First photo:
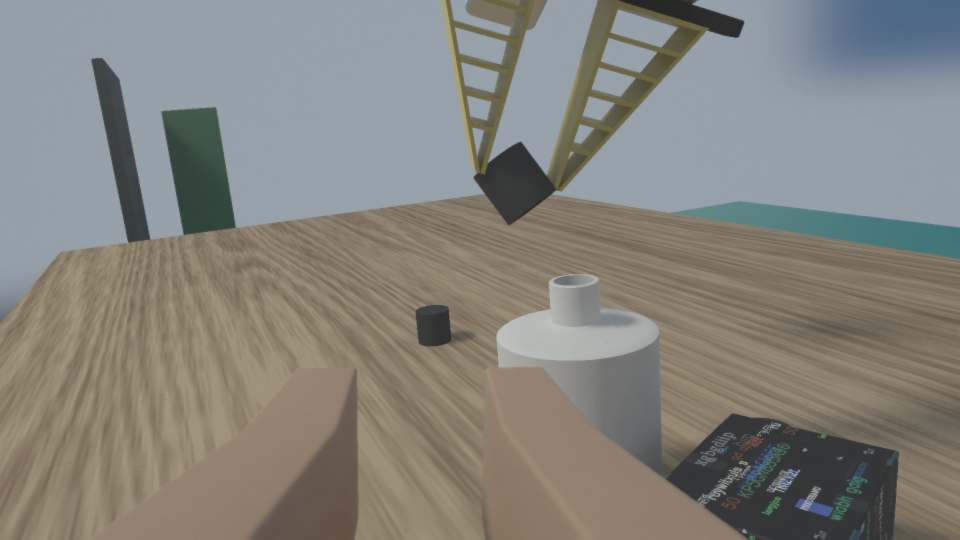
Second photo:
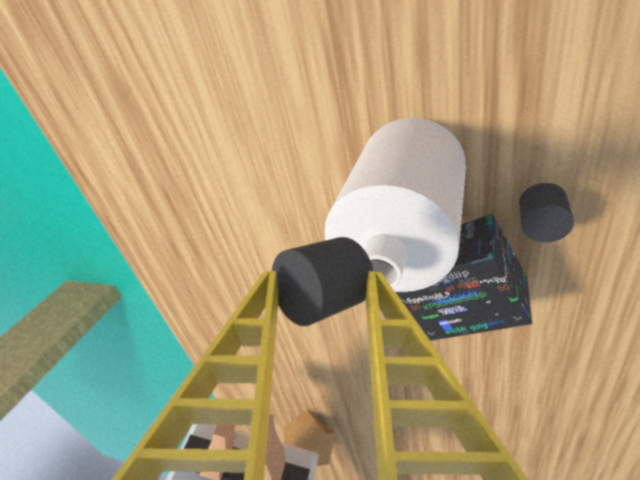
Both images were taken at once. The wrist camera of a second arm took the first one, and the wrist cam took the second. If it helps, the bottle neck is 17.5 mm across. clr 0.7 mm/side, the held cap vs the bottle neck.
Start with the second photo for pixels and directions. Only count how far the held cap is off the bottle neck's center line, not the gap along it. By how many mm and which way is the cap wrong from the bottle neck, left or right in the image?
10.7 mm left

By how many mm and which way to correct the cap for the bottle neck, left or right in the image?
10.7 mm right

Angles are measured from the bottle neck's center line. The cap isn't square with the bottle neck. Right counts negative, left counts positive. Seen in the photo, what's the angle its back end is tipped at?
32°

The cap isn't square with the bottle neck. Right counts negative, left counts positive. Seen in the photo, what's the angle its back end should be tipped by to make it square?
-32°

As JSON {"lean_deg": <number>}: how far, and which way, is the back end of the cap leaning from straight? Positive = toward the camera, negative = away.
{"lean_deg": 15}

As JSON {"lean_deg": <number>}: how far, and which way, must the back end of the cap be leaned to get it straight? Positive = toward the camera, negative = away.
{"lean_deg": -15}

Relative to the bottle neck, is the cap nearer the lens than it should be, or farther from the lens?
Nearer
